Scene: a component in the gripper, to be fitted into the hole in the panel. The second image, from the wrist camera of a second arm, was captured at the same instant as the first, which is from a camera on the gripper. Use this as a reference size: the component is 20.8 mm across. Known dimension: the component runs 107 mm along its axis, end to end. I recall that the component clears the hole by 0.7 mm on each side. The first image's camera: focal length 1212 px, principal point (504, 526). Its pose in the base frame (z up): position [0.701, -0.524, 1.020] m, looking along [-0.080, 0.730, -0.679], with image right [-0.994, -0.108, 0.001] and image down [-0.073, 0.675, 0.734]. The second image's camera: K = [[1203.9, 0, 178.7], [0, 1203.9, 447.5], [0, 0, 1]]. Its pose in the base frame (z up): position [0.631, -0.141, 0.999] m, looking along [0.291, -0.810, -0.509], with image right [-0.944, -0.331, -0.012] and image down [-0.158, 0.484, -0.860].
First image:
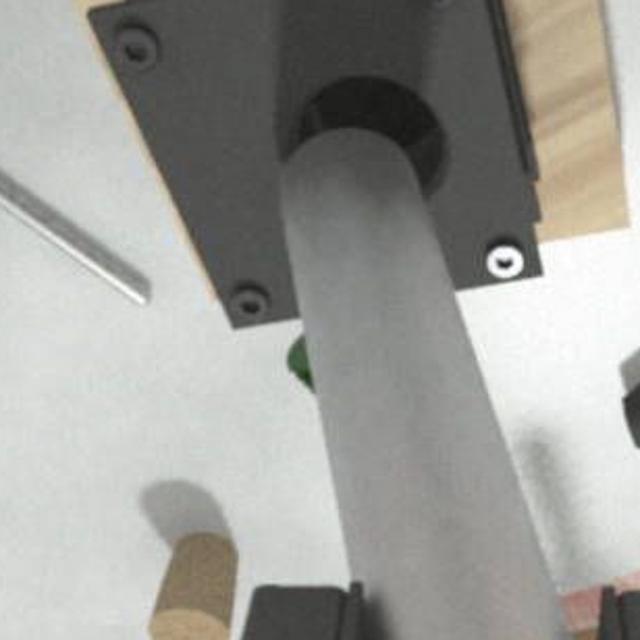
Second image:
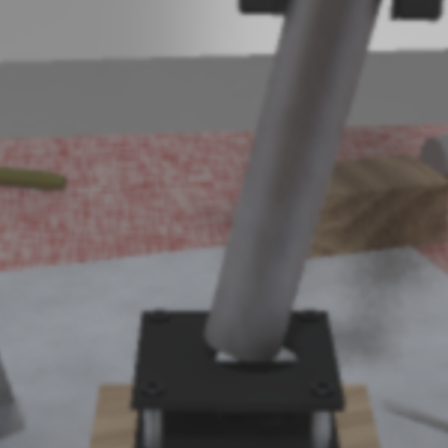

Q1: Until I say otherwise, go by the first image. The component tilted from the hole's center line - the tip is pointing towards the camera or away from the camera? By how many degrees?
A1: away, 3°
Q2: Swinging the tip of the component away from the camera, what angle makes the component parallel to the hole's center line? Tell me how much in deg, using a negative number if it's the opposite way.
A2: -3
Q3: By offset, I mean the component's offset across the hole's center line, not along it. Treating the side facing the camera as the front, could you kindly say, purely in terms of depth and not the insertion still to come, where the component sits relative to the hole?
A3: Behind it
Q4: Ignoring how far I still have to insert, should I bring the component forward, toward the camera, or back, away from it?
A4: I should bring it forward.
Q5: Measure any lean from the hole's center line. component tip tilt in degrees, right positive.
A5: -12
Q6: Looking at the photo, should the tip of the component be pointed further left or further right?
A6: It should be pointed further right.
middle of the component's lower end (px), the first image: (348, 192)
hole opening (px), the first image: (369, 149)
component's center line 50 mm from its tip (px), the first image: (404, 404)
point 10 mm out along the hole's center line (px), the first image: (364, 184)
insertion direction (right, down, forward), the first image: [0.00, -0.73, 0.68]
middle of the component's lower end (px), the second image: (242, 341)
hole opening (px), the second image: (256, 352)
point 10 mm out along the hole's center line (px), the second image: (257, 319)
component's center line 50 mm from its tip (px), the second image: (290, 165)
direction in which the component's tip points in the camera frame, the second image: [-0.21, 0.82, 0.54]
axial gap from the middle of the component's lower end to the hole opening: 5.0 mm
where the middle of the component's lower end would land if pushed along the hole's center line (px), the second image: (242, 358)
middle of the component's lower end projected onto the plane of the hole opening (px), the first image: (351, 174)
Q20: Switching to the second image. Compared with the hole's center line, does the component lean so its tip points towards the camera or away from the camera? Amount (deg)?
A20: away, 2°
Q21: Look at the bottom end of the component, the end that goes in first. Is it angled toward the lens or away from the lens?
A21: away
